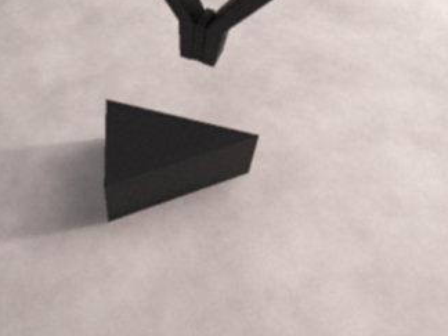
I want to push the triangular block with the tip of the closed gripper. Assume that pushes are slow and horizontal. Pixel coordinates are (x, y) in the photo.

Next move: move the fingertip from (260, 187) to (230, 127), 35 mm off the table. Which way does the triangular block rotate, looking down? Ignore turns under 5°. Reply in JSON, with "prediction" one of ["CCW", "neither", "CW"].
{"prediction": "CCW"}
